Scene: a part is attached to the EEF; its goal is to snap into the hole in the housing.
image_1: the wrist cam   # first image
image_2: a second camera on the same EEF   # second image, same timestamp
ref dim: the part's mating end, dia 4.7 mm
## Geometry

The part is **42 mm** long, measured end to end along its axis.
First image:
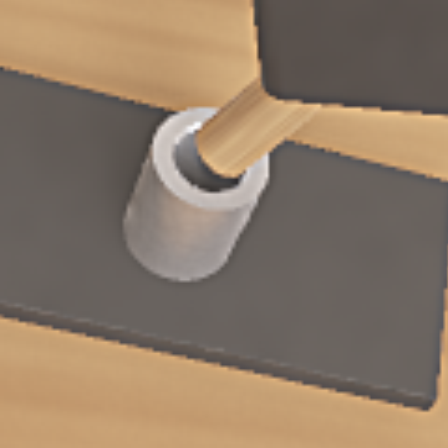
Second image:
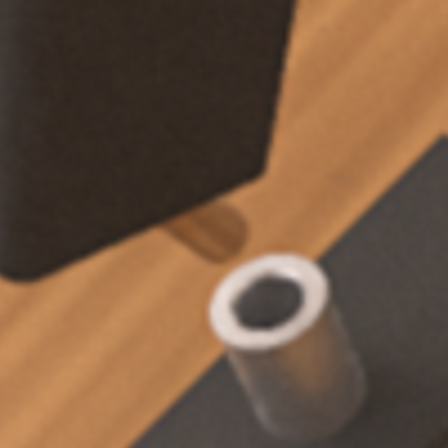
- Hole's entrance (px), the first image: [211, 158]
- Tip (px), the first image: [221, 149]
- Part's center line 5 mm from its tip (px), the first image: [261, 116]
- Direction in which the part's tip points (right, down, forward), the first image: [-0.64, 0.44, 0.63]
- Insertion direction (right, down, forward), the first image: [-0.32, 0.46, 0.83]
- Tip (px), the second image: [221, 235]
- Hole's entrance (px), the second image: [267, 300]
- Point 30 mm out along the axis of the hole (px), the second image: [134, 14]
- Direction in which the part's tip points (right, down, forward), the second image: [0.56, 0.26, 0.79]
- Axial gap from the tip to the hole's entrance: 5.9 mm
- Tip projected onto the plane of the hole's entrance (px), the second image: [244, 285]
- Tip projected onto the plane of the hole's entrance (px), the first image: [204, 187]
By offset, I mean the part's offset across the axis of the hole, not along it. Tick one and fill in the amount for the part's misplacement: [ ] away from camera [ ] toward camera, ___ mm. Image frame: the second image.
Away from camera, 2.6 mm
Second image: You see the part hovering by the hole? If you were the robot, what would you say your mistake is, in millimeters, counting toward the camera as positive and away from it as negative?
-2.6 mm
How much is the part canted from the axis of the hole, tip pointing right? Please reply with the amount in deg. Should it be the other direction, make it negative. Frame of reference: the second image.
16
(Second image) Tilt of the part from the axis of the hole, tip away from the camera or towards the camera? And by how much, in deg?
Away, 16°
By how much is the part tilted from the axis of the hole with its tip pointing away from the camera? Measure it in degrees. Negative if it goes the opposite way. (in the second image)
16
